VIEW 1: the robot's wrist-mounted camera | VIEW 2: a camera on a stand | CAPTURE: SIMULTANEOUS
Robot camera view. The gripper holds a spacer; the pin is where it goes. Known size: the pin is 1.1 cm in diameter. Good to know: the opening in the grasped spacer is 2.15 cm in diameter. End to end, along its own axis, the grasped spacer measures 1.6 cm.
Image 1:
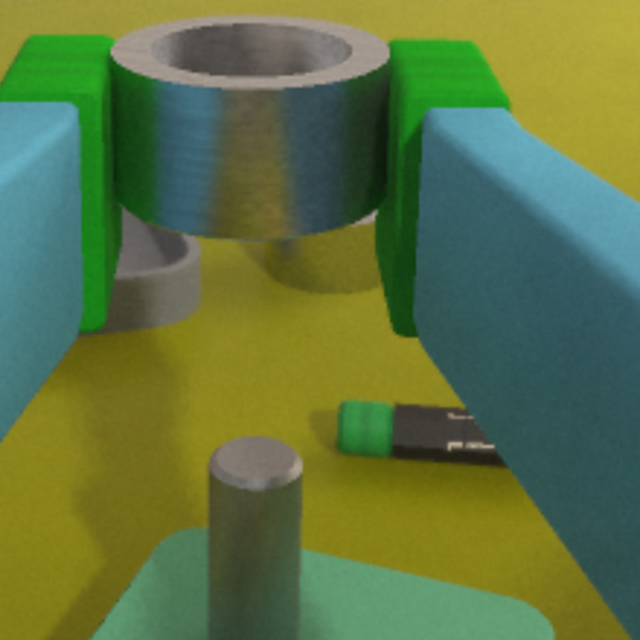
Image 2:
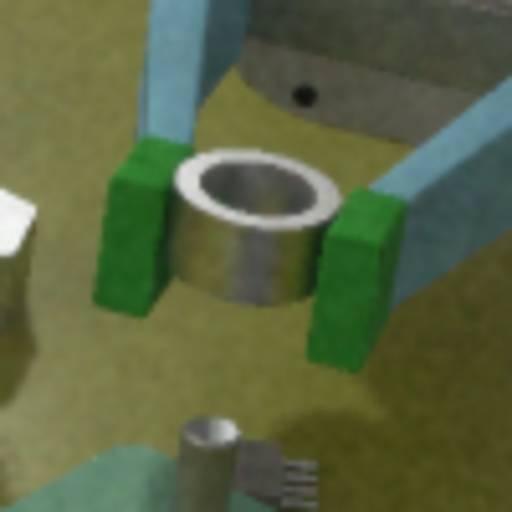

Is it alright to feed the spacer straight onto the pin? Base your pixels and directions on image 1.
Yes. It's lined up and straight, so slide it straight on.

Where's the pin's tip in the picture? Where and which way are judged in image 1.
(255, 457)

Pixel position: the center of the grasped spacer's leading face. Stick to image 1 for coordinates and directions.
(250, 189)

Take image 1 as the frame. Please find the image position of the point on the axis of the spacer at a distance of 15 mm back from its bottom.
(250, 56)

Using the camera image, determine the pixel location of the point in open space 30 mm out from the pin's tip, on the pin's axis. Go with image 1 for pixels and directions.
(259, 217)

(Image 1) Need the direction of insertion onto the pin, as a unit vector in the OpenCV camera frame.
[-0.01, 0.96, 0.29]

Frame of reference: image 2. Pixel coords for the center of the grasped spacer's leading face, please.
(245, 266)

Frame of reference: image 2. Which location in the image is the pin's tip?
(212, 429)

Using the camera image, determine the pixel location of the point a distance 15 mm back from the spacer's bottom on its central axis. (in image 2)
(257, 192)

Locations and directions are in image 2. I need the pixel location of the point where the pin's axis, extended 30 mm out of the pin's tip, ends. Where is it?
(234, 286)

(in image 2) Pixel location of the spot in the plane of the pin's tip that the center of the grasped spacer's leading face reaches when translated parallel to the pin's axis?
(219, 427)

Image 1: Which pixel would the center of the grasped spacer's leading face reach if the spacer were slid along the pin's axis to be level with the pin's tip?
(246, 462)
